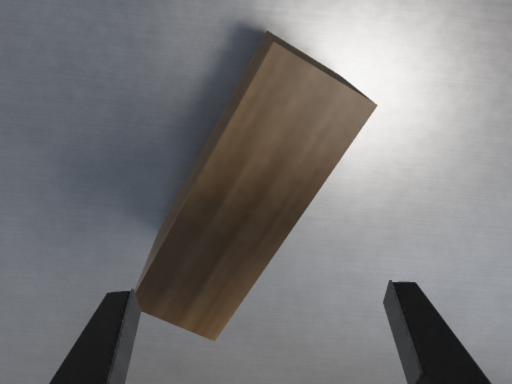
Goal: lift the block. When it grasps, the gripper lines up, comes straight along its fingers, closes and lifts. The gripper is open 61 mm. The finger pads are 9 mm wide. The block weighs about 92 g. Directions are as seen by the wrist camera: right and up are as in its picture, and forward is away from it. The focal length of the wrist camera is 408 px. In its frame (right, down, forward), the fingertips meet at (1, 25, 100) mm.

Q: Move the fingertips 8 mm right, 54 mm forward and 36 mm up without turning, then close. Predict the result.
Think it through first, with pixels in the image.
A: Open fingertips: (199, 166) and (360, 160)
Their height above the table: 13 mm
Way in: a finger hits the block at (189, 247).
Answer: A finger hits the block on the way in.
